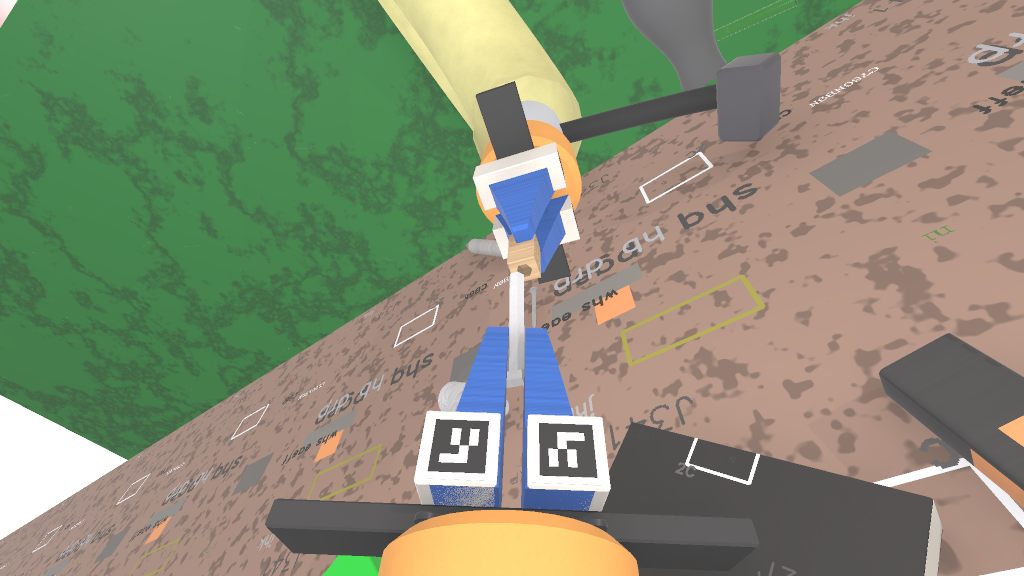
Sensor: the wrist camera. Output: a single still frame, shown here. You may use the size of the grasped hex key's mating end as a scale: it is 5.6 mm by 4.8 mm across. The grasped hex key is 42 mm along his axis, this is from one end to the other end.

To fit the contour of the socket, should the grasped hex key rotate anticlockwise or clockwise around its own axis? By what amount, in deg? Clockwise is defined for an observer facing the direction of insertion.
clockwise, 4 degrees
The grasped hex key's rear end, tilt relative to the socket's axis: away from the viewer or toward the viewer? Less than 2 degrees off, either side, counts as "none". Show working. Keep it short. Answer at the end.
If it were straight, the grasped hex key would be seen about 32° from end-on
It's seen about 53° from end-on
Its rear end leans 53 - 32 = 21° away from the viewer, so its leading end points toward the viewer
=> away
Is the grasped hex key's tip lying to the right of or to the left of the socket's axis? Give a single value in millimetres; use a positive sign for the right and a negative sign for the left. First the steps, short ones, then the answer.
Leading end at (516, 275), socket at (524, 270)
Gap along the axis ≈ 6.6 mm
Pushed straight in, it lands at (517, 266)
Its miss has a component of 7.4 px to the left
Scale that way ≈ 2.69 px/mm
Offset = 7.4 / 2.69 = 2.8 mm
=> -2.8
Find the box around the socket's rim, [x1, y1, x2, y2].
[516, 264, 531, 277]
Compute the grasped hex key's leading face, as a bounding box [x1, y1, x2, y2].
[509, 271, 523, 279]
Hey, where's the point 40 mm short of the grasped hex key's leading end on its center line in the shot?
(516, 379)
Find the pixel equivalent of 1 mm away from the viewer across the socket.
2.3
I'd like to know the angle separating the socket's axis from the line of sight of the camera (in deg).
31 degrees
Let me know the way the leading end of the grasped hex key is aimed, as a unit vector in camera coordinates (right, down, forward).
[0.01, -0.81, 0.58]
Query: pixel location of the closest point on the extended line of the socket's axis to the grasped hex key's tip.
(524, 280)
